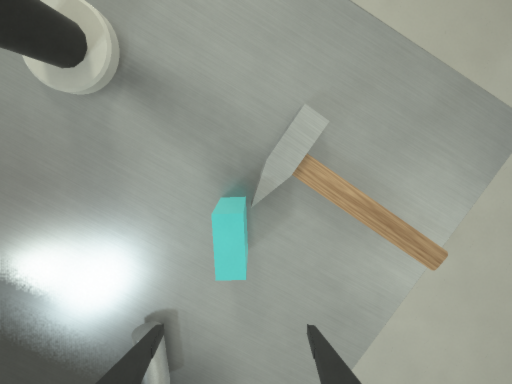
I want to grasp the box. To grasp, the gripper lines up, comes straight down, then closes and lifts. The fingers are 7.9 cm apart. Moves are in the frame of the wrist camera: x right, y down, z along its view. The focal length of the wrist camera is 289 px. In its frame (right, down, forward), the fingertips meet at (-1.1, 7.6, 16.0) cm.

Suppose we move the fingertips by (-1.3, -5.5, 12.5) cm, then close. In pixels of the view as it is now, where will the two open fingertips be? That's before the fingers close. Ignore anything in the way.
(191, 212) and (271, 212)

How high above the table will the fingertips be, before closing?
4.6 cm

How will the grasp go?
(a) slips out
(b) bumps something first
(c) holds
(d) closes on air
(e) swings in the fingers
c

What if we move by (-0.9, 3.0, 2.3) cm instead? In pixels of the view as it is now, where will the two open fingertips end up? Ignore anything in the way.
(161, 359) and (286, 359)

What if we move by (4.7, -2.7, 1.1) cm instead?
(250, 274) and (383, 274)
